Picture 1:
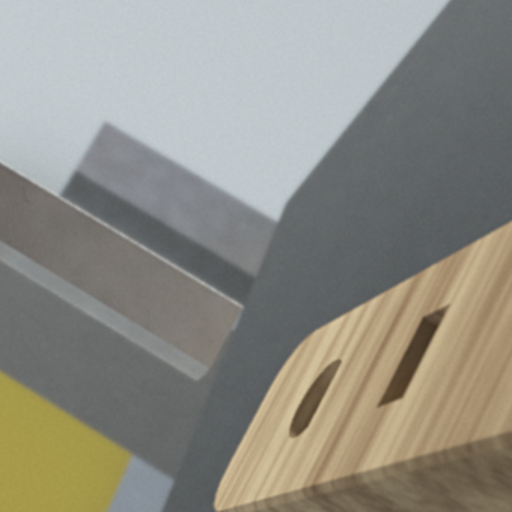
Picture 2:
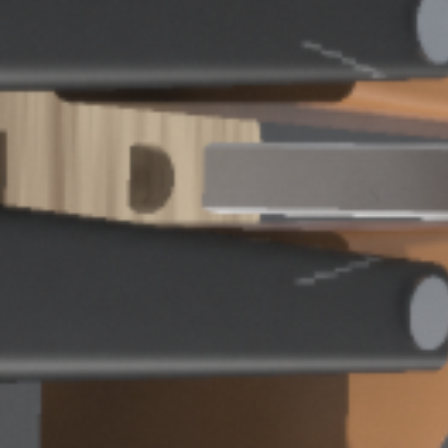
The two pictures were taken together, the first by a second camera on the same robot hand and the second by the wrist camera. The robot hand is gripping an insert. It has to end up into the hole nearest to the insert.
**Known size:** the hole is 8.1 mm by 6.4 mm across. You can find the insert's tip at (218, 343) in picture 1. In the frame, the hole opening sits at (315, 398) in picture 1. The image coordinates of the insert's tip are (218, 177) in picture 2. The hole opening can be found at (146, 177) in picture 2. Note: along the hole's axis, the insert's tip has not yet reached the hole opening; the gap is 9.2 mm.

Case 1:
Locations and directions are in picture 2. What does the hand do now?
It's lined up and straight, so slide it straight in.
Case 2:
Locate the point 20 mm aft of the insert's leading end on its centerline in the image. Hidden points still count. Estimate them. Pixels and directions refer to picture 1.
(21, 223)
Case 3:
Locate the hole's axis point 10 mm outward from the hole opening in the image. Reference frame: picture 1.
(212, 336)
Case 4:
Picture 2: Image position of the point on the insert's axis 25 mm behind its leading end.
(421, 181)
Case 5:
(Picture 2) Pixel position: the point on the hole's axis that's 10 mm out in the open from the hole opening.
(223, 179)
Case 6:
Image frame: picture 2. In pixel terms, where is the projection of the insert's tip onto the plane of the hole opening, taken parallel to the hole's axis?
(147, 176)
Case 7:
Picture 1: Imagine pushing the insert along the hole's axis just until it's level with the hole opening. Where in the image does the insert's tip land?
(313, 400)
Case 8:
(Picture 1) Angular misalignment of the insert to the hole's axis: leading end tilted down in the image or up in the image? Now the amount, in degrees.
0°
